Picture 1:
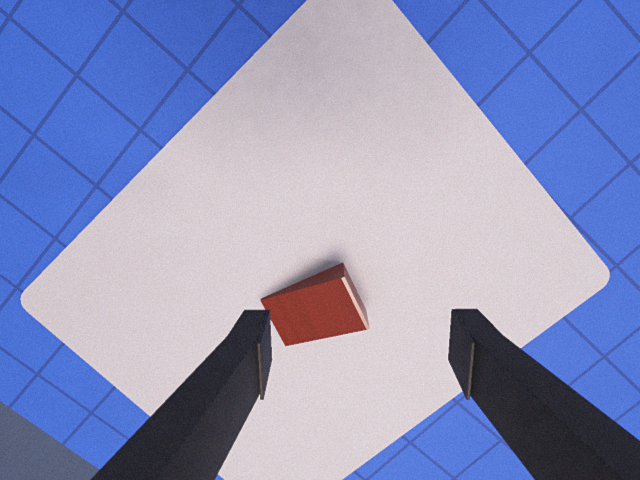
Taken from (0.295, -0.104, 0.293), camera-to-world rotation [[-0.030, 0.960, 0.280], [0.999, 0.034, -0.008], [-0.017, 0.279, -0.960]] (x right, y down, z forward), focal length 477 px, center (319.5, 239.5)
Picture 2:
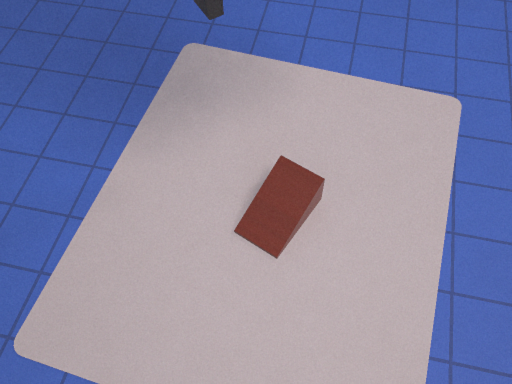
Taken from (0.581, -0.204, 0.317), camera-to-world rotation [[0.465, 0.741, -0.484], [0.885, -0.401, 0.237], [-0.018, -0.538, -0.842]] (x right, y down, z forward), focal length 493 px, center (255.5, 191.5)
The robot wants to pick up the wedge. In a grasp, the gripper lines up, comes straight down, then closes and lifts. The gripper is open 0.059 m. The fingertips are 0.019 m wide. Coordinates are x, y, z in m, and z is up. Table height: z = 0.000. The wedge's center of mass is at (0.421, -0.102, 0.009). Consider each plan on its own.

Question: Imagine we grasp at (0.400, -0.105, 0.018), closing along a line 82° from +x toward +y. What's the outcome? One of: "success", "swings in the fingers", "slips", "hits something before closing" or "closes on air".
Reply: slips

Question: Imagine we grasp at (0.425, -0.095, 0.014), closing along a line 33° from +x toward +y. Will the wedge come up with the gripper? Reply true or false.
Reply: true
